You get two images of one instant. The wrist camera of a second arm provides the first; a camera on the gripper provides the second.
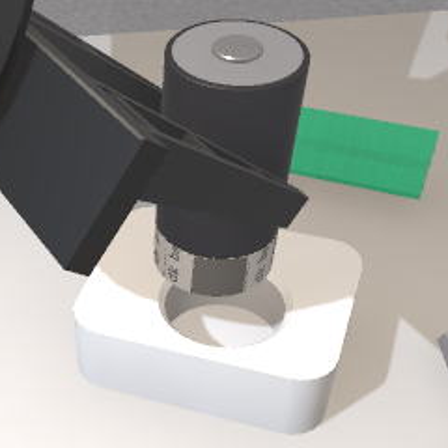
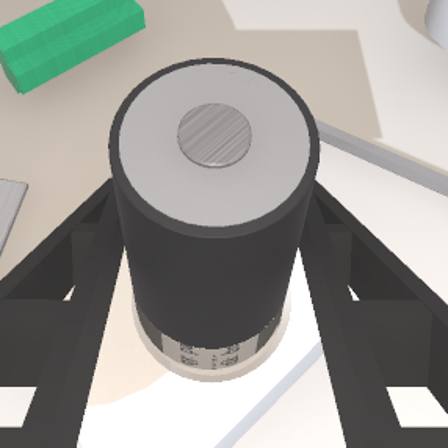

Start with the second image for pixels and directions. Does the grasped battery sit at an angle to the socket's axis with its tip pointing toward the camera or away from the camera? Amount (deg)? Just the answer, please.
Toward, 1°

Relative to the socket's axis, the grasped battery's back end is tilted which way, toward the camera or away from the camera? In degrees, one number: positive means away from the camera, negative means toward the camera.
1

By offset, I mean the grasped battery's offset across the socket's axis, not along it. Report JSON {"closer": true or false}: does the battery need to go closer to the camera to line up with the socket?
{"closer": false}
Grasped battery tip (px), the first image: (212, 257)
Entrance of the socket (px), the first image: (225, 300)
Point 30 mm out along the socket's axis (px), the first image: (233, 218)
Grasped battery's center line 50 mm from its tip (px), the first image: (231, 95)
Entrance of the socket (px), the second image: (211, 294)
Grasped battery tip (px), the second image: (209, 290)
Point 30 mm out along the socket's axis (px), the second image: (211, 244)
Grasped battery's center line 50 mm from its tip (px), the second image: (213, 173)
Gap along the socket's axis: 18.6 mm
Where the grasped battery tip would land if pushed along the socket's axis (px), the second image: (210, 318)
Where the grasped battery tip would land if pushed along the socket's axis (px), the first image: (208, 305)

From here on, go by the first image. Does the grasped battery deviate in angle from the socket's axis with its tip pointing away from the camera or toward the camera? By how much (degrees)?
0°
